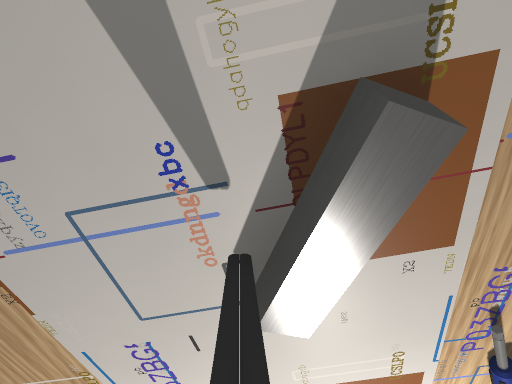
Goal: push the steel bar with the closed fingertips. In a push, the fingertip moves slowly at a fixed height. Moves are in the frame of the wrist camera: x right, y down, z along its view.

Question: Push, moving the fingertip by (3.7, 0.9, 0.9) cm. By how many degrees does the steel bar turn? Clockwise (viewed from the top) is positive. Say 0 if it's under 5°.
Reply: -17
